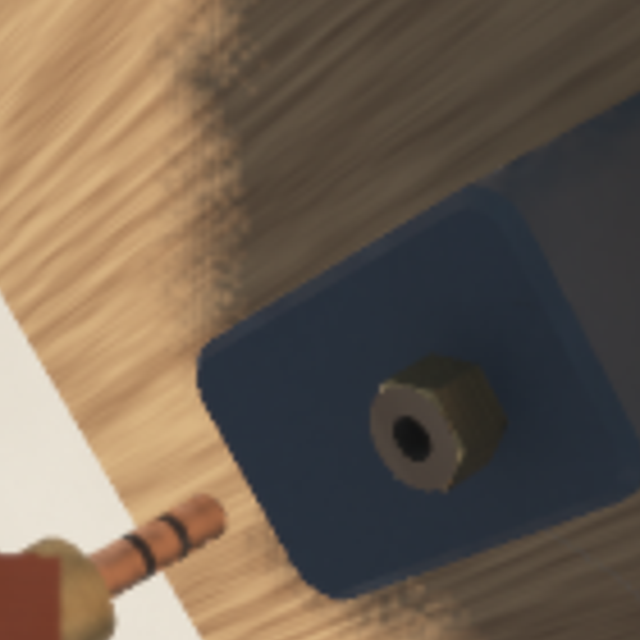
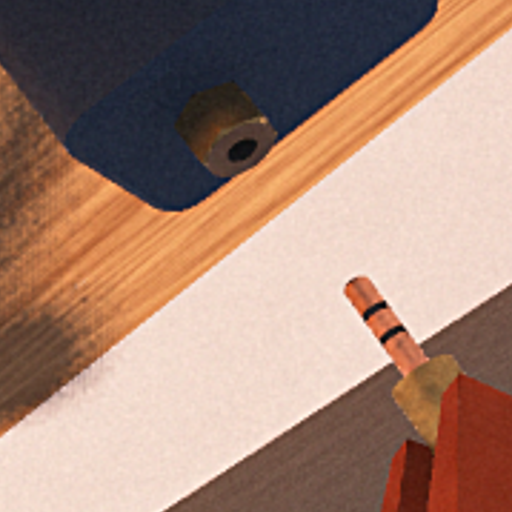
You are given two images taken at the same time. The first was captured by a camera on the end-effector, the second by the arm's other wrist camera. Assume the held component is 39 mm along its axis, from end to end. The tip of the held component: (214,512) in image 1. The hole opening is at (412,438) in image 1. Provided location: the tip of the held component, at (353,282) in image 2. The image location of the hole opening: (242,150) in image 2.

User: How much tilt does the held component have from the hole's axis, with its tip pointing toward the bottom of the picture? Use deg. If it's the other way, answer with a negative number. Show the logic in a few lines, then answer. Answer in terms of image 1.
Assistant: Tip at (214,512)
10 mm back along its center line: (114,569)
If it were straight, that would be at (114,574)
The difference has a component of 3.7 px toward the top of the picture
At about 14.37 px/mm, that's 3.7 / 14.37 = 0.3 mm
Its tail end leans asin(0.3 / 10) = 2° that way, so its tip points toward the bottom of the picture
Answer: 2
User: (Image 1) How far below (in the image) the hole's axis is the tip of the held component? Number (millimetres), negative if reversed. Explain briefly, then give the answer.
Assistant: Tip at (214,512), hole at (412,438)
Gap along the axis ≈ 19.5 mm
Pushed straight in, it lands at (390,404)
Its miss has a component of 40.7 px toward the top of the picture
Scale that way ≈ 12.89 px/mm
Offset = 40.7 / 12.89 = 3.2 mm
Answer: -3.2
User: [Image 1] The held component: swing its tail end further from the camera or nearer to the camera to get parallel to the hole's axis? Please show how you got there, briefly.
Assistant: If it were straight, the held component would be seen about 55° from end-on
It's seen about 53° from end-on
Its tail end leans 55 - 53 = 2° nearer to the camera, so its tip points further from the camera
Answer: Further
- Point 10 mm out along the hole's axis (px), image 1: (326,493)
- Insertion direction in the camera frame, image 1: [0.68, -0.49, 0.54]
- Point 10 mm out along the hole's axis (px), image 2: (292,214)
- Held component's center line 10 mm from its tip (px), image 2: (402,349)
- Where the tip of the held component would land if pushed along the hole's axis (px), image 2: (256,157)
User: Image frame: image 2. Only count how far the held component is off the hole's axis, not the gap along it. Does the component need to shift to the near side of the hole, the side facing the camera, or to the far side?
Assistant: near
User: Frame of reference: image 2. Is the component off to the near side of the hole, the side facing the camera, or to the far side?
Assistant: far
